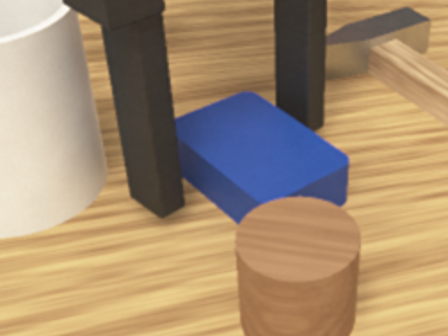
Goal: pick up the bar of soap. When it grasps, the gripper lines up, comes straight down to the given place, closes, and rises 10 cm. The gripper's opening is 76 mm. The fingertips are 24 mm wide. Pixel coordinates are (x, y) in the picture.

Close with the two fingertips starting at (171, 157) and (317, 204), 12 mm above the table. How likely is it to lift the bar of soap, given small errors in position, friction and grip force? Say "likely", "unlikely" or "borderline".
unlikely
